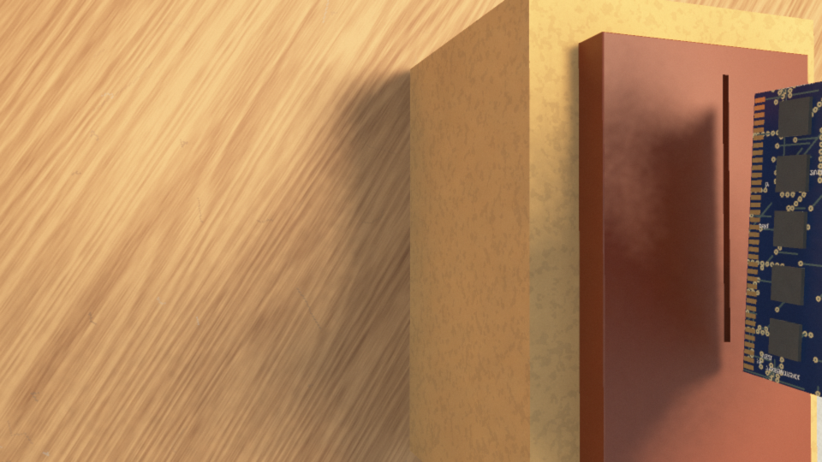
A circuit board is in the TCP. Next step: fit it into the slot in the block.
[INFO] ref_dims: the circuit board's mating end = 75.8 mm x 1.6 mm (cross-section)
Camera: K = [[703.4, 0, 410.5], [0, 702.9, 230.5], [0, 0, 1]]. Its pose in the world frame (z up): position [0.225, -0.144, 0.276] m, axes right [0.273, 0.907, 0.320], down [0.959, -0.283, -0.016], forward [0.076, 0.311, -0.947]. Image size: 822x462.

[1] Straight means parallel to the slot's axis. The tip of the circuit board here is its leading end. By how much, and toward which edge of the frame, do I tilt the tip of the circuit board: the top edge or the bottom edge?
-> 4° toward the bottom edge
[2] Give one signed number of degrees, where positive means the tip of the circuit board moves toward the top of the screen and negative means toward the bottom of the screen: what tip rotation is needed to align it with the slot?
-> -4
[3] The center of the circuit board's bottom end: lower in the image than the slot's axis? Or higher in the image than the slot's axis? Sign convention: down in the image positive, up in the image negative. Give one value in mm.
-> 7
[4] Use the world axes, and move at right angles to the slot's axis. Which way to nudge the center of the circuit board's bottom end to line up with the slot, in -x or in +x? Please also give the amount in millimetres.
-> -x, 7 mm
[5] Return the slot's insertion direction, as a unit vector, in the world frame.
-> [0.00, 0.00, -1.00]
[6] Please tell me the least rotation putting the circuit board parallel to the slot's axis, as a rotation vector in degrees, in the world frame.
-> [-4, -3, 0]
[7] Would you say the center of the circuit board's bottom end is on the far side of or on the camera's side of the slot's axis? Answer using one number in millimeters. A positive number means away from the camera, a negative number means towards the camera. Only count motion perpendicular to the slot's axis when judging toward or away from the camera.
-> -1
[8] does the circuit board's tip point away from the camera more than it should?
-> yes
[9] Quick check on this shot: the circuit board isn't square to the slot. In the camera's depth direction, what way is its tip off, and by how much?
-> Away from the camera, 3°
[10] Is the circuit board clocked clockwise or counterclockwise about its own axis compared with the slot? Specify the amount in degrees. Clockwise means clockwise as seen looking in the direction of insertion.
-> 0°
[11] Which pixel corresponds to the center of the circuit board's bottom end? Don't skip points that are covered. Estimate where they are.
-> [750, 233]
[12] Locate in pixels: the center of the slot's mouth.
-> [726, 208]
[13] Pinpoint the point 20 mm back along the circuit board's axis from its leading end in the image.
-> [810, 238]
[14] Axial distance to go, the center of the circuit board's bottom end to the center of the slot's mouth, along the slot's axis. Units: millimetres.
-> 9 mm
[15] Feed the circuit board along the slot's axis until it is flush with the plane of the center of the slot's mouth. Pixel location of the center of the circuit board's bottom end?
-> [726, 234]
